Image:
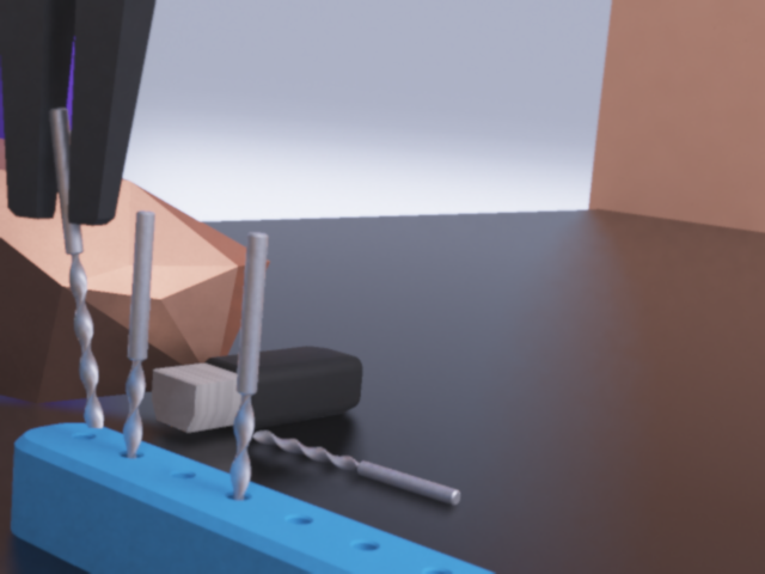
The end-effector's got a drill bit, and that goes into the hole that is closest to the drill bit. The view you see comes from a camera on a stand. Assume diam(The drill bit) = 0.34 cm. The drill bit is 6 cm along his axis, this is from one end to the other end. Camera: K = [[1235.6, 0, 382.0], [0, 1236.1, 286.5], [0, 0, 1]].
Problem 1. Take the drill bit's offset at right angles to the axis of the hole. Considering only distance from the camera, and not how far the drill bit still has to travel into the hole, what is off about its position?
It is too close to the camera
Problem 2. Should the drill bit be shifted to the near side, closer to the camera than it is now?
No
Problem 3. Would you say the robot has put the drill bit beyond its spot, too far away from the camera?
No
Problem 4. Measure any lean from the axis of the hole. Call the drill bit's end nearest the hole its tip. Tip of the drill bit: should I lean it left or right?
Left.
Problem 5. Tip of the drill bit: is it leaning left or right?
Right.
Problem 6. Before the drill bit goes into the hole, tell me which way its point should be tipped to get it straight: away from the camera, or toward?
Away
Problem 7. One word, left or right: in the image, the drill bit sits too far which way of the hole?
right
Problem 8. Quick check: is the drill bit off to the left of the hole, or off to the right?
It's off to the right.
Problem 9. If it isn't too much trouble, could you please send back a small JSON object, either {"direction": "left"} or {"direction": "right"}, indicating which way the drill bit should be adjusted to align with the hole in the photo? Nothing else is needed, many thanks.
{"direction": "left"}
